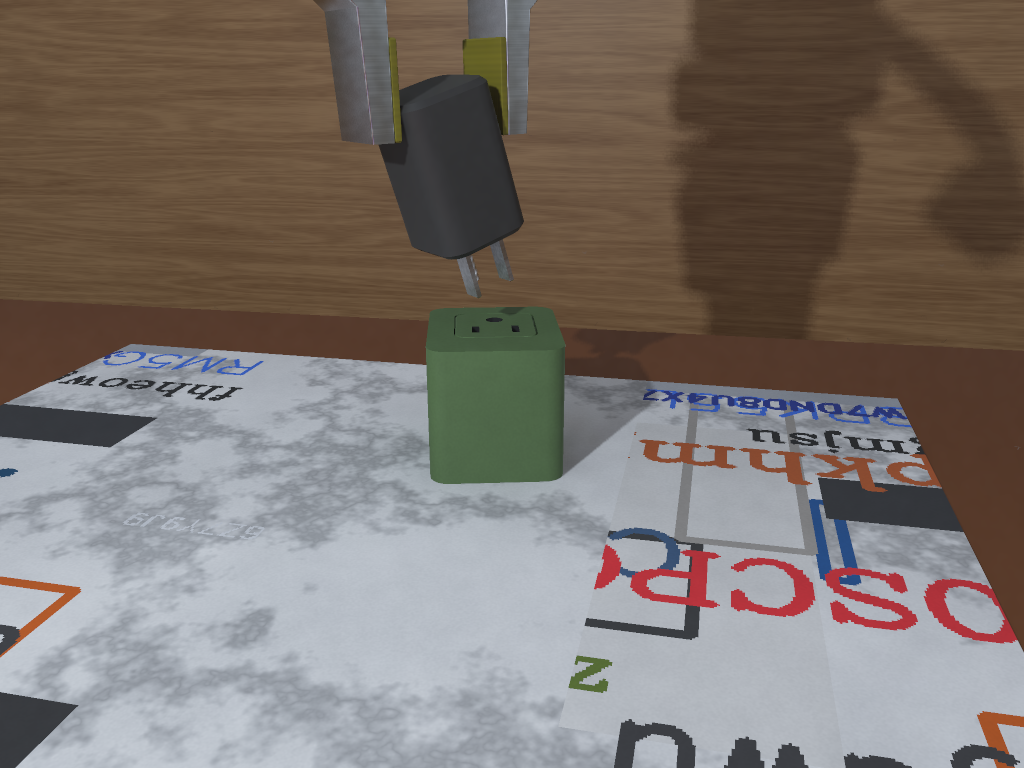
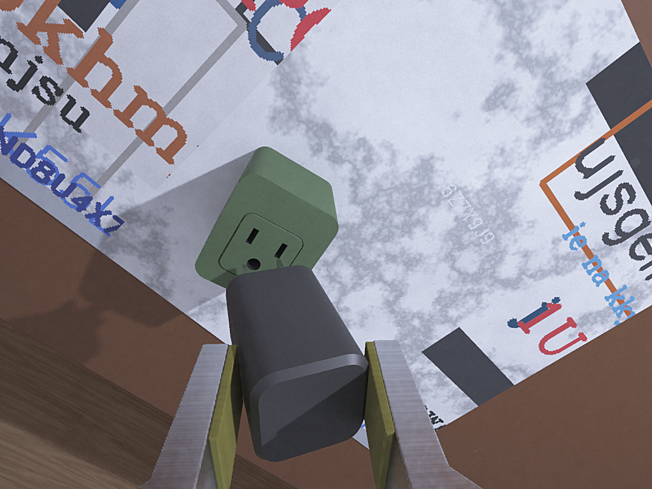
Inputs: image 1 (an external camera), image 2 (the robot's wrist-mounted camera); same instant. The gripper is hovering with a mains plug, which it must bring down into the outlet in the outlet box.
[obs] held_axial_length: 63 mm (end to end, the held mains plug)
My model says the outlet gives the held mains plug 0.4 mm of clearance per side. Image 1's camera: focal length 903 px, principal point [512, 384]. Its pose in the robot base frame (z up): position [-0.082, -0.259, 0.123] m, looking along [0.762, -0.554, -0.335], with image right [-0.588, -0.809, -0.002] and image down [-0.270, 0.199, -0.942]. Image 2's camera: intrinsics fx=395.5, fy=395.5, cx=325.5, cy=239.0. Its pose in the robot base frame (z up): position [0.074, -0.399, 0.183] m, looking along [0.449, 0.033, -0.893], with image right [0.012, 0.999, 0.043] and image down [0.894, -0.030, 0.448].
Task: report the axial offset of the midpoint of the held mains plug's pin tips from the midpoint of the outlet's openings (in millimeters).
12.6 mm
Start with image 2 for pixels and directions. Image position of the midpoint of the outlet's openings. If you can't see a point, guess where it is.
[260, 253]
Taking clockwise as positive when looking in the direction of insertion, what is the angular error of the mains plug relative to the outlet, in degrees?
-31°
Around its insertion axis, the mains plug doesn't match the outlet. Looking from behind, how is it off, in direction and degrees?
Counter-clockwise by 31°
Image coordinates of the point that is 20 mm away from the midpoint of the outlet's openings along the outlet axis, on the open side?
[254, 280]
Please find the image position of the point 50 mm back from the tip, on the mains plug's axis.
[299, 376]
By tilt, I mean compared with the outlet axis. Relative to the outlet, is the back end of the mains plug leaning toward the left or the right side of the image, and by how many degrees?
Toward the right side, 17 degrees
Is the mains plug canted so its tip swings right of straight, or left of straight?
Left
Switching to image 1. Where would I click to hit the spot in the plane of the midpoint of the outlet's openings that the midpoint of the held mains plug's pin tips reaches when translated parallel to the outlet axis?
[482, 322]
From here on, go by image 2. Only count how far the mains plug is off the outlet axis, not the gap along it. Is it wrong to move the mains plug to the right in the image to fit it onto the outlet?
Yes
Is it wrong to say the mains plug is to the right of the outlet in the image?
No
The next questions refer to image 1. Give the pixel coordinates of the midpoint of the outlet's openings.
[495, 324]
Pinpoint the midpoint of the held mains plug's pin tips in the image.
[482, 284]
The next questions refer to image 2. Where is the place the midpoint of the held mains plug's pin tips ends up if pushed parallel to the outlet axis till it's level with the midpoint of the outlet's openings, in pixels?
[265, 263]
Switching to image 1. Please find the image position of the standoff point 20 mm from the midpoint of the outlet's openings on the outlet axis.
[494, 263]
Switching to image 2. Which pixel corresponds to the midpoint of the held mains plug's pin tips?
[262, 280]
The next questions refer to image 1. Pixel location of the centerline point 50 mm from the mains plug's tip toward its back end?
[437, 133]
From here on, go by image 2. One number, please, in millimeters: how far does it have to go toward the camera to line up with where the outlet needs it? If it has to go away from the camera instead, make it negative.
+4.2 mm
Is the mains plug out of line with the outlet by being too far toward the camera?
No
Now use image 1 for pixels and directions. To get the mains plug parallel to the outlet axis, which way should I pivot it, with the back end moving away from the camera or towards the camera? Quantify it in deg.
away, 9°
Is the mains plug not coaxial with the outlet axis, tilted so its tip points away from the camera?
yes
